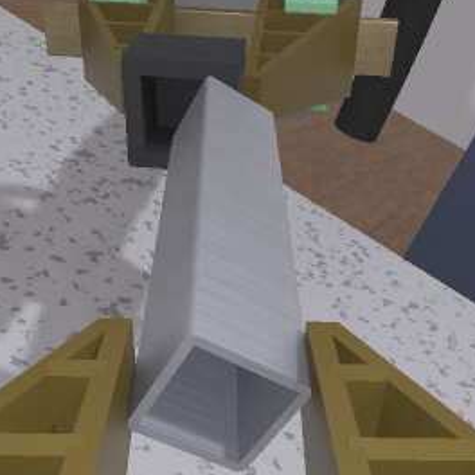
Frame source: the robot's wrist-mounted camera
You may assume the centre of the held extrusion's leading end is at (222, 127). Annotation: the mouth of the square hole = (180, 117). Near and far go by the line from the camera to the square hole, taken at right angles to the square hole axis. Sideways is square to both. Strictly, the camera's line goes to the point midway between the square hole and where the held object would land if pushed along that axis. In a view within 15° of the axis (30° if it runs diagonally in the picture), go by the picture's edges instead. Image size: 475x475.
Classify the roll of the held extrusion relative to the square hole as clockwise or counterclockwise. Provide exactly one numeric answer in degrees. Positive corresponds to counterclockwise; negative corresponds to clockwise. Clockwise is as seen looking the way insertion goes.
-29
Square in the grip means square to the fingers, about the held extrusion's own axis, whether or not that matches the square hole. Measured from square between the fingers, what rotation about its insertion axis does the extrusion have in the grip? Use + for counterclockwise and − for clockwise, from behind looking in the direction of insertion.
-29°
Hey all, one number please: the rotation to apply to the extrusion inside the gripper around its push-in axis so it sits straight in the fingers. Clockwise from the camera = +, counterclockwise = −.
-29°
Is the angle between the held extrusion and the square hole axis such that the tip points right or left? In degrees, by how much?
6° left
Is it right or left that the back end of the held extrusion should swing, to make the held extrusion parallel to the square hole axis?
left
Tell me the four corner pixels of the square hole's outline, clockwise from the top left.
(140, 75), (219, 80), (218, 156), (144, 151)
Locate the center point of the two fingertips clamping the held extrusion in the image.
(218, 354)
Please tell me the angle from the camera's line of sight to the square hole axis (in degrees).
21
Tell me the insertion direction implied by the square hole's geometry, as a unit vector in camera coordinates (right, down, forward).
[0.09, -0.60, 0.80]
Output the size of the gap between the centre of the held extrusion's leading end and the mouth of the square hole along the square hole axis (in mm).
6.2
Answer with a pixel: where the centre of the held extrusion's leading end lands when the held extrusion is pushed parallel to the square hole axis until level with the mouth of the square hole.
(225, 119)
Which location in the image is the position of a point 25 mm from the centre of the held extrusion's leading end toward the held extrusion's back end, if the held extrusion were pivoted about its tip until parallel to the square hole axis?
(210, 165)
